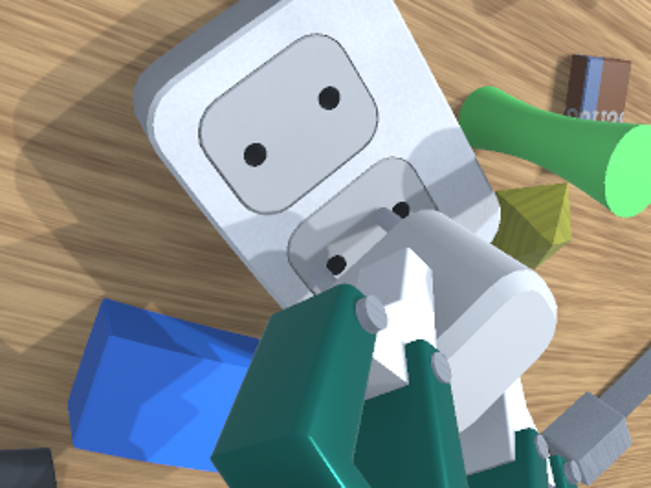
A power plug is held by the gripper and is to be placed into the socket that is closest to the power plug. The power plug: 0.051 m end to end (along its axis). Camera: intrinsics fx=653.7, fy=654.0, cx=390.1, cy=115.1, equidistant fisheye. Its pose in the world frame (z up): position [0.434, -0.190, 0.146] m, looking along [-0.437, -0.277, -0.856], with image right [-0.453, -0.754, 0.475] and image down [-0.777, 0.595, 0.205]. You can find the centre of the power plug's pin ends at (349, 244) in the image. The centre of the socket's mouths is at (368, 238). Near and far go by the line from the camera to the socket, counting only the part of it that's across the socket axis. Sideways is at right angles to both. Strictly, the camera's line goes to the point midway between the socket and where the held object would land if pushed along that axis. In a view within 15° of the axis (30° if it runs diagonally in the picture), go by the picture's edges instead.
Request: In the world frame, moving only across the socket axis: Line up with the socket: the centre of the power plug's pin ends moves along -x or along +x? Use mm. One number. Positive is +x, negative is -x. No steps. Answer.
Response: -2
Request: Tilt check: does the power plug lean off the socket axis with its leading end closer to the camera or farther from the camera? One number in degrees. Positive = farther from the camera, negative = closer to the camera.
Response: -1
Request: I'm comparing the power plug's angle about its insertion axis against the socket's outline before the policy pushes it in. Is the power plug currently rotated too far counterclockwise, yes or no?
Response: Yes.
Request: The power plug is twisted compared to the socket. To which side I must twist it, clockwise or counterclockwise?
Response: Clockwise
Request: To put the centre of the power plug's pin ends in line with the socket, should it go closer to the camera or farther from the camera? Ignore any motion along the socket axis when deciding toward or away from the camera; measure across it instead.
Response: Farther
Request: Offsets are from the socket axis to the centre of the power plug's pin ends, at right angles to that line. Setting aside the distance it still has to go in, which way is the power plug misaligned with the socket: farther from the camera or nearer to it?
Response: Nearer
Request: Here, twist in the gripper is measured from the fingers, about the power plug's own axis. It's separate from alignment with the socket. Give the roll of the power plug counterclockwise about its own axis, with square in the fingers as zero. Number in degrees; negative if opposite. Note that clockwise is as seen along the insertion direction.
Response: -5
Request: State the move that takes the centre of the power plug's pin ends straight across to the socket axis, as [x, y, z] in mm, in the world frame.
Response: [-2.2, -4.3, 0.0]
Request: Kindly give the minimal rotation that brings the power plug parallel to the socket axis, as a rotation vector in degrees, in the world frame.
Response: [0, 1, 0]
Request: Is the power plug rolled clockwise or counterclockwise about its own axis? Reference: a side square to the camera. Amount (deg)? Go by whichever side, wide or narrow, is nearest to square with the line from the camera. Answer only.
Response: Clockwise, 6°
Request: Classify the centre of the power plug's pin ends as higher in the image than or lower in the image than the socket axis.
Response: Lower
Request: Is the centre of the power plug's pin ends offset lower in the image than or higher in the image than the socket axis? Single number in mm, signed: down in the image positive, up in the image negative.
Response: 4
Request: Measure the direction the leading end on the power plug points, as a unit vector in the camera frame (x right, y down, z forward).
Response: [-0.48, -0.23, 0.85]
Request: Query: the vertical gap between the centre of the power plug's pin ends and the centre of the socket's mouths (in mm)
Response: 0 mm
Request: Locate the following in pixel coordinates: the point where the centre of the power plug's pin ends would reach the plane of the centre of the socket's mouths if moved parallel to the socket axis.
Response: (349, 243)
